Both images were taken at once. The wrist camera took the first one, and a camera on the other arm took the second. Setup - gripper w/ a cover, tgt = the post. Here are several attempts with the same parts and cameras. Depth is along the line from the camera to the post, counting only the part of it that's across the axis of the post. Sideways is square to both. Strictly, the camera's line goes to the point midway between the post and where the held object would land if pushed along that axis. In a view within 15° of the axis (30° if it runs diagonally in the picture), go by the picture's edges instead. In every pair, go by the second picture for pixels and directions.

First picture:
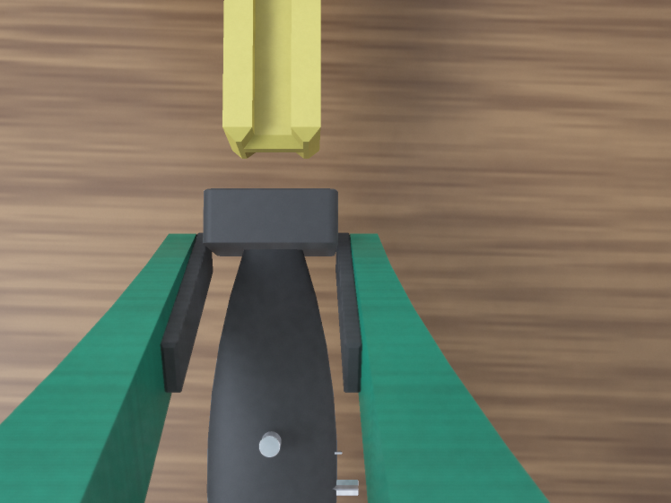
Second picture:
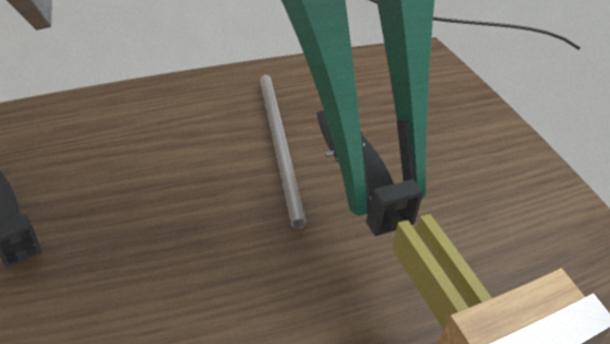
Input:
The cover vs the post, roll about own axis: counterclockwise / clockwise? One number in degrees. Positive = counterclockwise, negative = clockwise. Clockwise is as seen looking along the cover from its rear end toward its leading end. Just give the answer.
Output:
0

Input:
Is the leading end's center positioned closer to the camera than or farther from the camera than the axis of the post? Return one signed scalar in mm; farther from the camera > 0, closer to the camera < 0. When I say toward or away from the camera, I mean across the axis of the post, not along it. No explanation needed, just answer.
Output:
0.0

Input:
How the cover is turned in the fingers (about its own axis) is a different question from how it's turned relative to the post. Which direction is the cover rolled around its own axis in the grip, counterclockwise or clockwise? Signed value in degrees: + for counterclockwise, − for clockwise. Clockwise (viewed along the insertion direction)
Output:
0

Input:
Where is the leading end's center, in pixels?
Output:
(398,214)

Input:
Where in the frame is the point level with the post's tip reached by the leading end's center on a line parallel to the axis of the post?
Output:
(408,228)

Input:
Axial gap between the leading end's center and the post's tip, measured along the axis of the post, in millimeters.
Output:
8.9 mm

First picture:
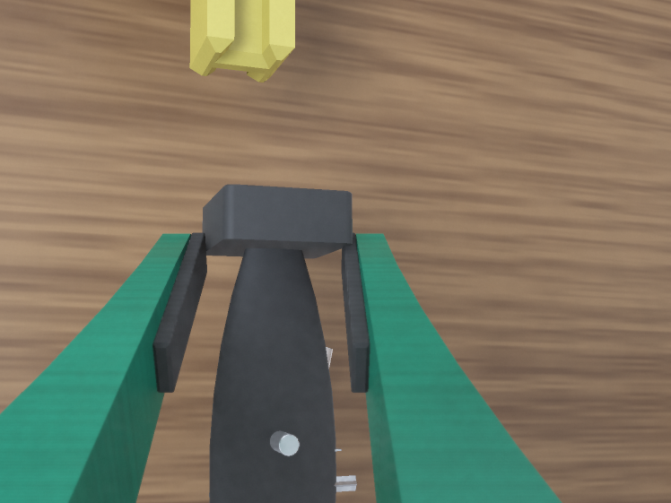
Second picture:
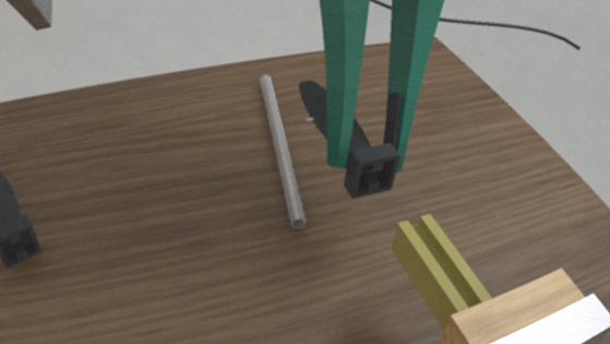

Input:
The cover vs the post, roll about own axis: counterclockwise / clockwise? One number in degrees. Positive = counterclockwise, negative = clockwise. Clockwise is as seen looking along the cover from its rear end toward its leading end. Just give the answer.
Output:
+2

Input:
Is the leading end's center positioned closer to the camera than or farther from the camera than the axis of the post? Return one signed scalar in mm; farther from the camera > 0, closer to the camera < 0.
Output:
-9.4

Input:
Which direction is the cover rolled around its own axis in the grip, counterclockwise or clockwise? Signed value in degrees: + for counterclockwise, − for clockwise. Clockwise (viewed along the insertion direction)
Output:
-18

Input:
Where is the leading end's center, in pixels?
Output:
(375,177)

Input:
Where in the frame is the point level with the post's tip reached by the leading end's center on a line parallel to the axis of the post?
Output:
(404,217)

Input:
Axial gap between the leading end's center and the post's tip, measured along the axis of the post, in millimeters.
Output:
26.9 mm

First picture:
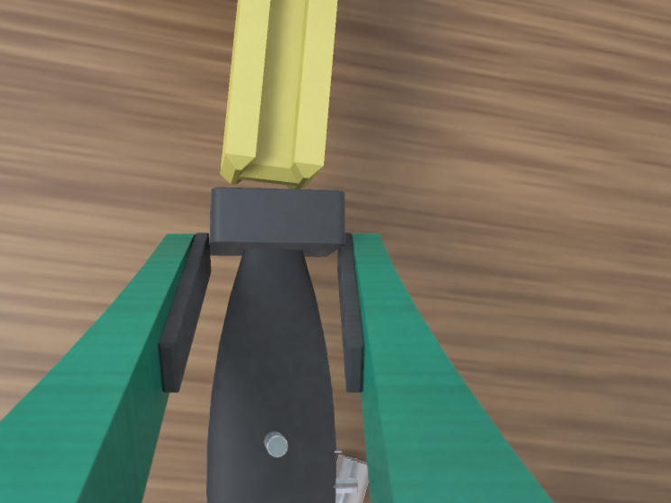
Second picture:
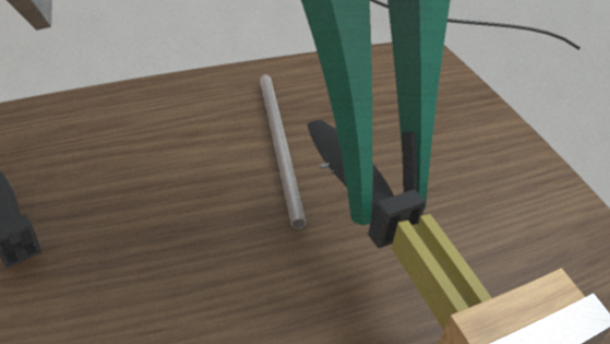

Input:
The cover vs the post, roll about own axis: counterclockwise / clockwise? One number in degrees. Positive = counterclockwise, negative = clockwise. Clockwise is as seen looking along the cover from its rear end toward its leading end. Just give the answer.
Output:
+2

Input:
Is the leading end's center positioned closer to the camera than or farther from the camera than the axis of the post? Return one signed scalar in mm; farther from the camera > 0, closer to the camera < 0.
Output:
0.0

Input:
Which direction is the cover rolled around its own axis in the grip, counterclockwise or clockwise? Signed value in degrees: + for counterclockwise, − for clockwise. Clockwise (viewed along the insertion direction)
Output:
-8

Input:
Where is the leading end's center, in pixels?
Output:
(402,225)

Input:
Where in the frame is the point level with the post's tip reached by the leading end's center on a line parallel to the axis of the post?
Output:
(405,230)

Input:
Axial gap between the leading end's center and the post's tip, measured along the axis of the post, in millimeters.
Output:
3.0 mm
